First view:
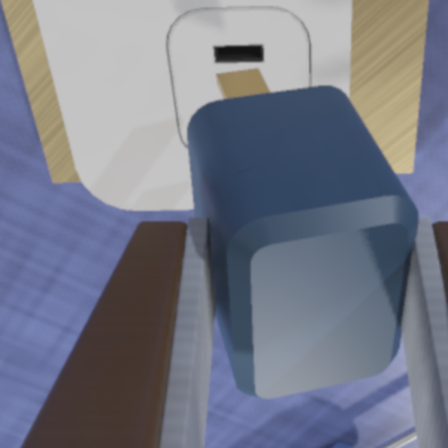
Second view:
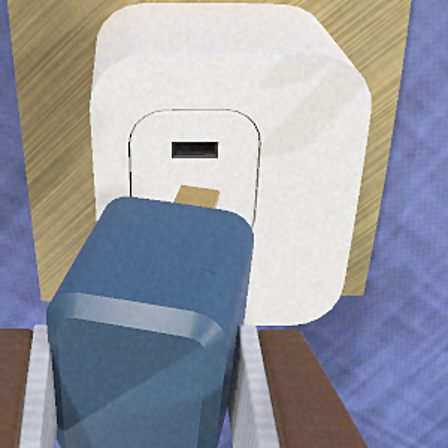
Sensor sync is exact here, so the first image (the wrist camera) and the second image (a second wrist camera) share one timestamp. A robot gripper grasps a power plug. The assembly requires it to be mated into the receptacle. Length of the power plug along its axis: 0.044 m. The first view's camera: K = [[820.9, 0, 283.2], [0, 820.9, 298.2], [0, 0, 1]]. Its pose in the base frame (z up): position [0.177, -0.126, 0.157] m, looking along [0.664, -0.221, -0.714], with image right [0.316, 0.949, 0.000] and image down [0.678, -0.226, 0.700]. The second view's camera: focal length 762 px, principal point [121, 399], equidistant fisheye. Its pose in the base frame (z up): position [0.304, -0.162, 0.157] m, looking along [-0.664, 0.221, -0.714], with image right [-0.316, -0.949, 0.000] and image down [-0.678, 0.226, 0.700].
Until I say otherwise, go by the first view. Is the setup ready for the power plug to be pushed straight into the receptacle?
Not yet. Swing the power plug's tail end 15 degrees to the left, pivoting on its leading end. Move the power plug 2.3 mm away from the viewer. Then push it straight in.
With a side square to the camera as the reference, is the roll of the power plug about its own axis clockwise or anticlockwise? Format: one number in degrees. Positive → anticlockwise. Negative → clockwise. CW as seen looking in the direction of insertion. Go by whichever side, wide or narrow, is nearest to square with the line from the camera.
-18
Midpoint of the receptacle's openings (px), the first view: [241, 90]
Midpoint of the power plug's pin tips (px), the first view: [238, 112]
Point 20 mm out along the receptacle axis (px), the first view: [236, 162]
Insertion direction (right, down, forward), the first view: [0.00, -0.70, 0.71]
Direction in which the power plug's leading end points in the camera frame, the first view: [-0.26, -0.68, 0.69]
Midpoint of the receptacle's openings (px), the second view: [194, 182]
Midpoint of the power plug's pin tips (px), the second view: [198, 224]
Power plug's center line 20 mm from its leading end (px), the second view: [172, 292]
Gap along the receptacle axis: 10.3 mm
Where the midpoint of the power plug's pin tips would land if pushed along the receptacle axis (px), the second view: [193, 194]
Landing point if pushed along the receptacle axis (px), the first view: [241, 77]
